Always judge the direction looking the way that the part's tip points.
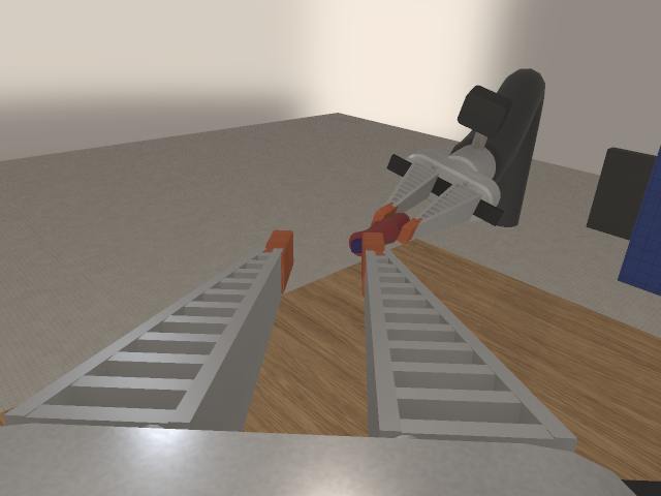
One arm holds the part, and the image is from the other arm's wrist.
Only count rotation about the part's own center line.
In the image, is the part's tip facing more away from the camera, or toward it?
toward
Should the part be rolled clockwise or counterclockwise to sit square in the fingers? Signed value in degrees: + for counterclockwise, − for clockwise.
30
